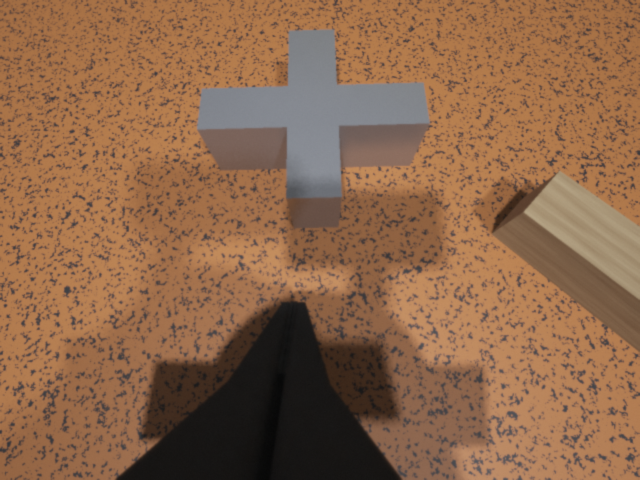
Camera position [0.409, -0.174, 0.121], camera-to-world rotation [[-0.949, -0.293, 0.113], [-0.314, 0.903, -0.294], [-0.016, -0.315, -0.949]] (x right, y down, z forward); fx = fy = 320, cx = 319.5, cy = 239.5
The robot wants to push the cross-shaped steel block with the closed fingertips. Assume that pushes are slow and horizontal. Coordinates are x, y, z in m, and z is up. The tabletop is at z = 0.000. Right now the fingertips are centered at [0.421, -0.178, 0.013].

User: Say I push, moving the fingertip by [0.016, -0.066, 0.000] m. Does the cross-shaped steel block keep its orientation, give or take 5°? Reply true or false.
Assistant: true

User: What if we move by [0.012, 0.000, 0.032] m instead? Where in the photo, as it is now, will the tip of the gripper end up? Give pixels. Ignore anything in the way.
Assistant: [235, 298]

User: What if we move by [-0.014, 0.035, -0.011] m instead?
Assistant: [301, 444]
